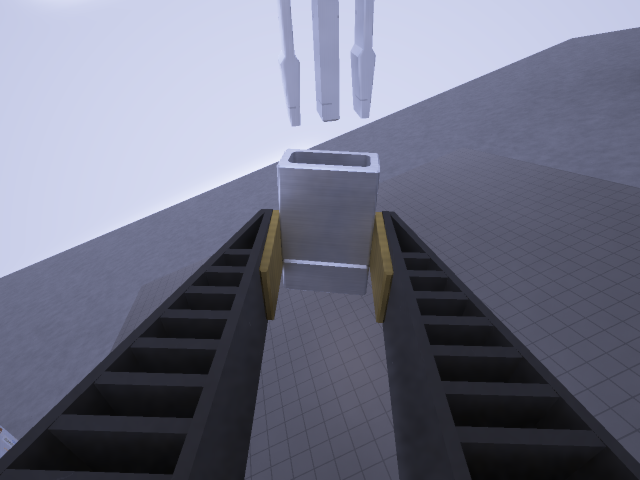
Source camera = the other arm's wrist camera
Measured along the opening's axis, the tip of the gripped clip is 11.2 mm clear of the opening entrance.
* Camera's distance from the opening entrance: 8.7 cm
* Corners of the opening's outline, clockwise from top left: (292, 151), (370, 155), (370, 167), (286, 162)
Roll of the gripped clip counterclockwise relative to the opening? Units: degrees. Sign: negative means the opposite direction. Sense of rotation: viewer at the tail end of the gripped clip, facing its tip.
17
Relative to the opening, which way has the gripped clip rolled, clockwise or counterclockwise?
Counterclockwise
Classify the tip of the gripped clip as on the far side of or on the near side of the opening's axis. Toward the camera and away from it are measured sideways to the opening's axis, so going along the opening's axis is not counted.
Near side
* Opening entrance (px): (329, 158)
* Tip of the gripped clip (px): (327, 116)
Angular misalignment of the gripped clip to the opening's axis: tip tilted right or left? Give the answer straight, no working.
Right
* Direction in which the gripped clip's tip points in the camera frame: [0.04, 0.78, 0.63]
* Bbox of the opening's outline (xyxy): [286, 151, 370, 167]
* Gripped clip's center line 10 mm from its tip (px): (326, 64)
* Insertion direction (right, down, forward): [-0.01, 0.84, 0.55]
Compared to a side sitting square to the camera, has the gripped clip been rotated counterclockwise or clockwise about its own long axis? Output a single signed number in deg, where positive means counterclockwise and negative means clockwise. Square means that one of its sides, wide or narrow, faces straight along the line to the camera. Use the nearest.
11
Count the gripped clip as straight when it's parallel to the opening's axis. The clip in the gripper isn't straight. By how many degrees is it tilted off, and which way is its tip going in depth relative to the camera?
6°, tip away from the camera
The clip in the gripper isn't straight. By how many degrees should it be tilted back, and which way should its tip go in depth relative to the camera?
6°, tip toward the camera
